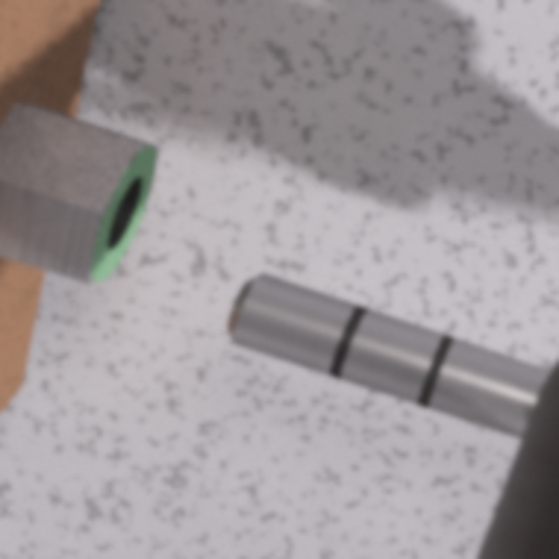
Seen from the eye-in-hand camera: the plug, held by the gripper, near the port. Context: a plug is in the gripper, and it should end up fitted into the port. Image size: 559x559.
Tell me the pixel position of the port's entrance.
(125, 212)
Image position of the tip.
(237, 304)
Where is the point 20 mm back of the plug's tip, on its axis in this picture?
(470, 382)
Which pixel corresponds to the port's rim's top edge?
(140, 175)
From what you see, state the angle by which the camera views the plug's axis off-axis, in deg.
80°
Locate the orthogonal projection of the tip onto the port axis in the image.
(263, 257)
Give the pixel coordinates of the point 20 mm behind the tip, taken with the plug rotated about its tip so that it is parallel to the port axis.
(472, 378)
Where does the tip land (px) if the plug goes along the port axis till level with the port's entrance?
(94, 259)
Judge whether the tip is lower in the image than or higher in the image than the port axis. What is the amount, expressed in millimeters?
lower, 4.3 mm
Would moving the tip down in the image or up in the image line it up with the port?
up
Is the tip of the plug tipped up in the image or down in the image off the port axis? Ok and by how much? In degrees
up, 1°
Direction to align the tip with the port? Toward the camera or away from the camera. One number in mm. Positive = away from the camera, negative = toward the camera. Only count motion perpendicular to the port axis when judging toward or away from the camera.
3.5
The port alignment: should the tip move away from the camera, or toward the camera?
away
